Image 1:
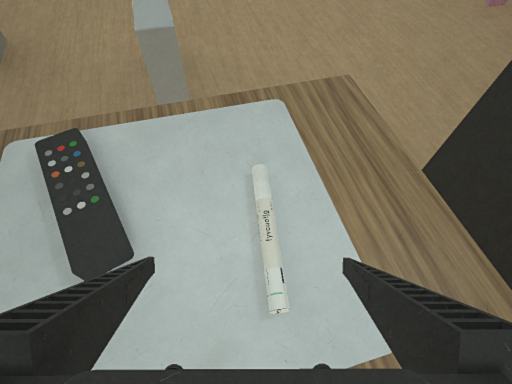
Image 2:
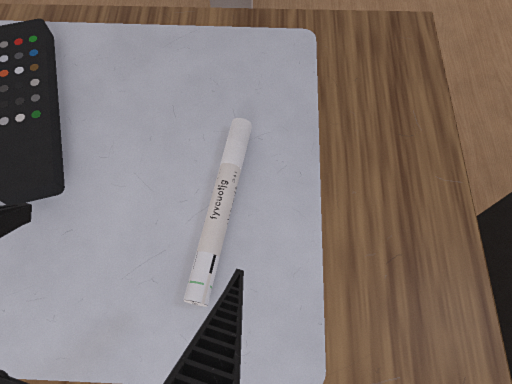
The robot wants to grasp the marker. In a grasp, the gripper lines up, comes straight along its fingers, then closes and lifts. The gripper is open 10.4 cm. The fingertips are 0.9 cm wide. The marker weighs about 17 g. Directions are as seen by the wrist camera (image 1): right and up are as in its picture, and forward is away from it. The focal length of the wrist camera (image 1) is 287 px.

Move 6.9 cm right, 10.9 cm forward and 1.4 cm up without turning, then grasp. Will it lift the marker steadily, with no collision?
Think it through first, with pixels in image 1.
Open fingertips: (270, 220) and (380, 220)
Their height above the table: 0.7 cm
Way in: a finger hits the marker at (268, 228).
Answer: No.
